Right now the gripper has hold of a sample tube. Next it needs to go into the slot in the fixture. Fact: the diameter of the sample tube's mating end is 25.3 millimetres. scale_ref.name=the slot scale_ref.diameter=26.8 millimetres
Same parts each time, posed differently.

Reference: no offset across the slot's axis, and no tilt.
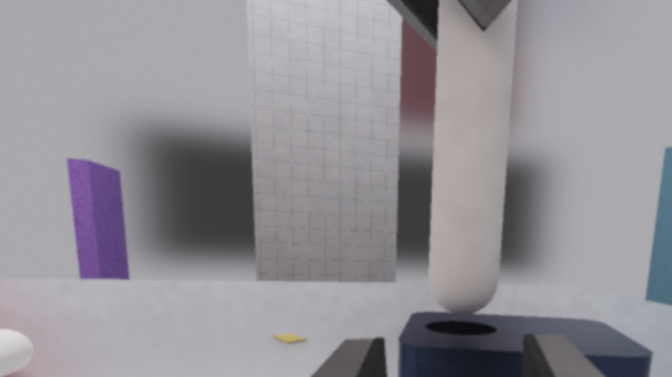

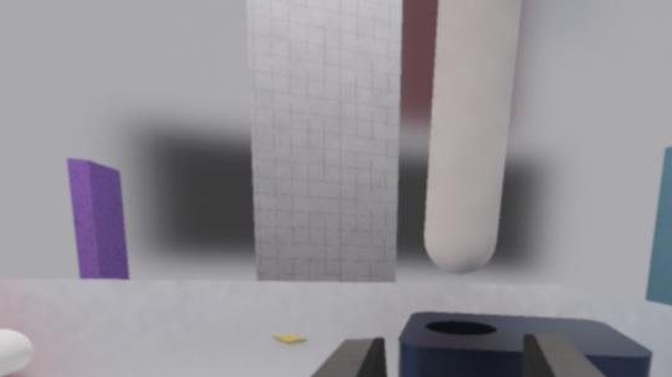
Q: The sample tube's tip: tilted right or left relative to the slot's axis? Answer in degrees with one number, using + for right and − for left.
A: -2
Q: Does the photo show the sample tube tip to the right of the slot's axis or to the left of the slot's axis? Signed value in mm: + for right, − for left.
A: -2
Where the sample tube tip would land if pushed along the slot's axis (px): (454, 328)

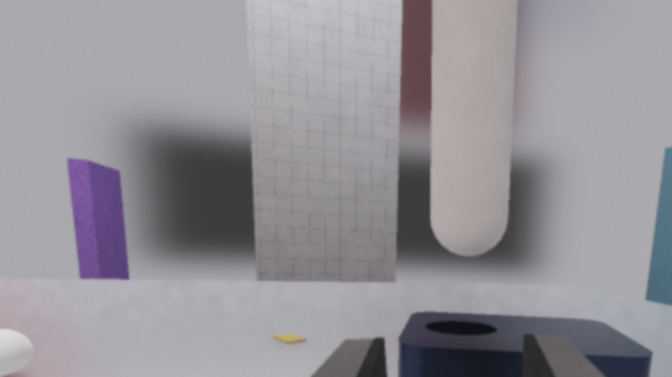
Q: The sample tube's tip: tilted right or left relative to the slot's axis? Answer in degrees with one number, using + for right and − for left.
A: 2
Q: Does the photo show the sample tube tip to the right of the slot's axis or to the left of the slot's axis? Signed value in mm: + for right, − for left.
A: 1
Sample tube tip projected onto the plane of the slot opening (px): (463, 334)

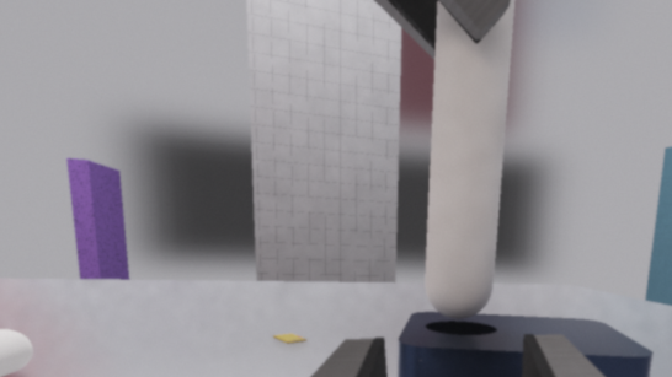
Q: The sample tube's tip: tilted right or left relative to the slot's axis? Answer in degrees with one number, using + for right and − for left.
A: -1
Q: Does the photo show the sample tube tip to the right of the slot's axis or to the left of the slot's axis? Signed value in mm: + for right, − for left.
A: -2
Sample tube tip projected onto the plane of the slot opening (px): (456, 324)
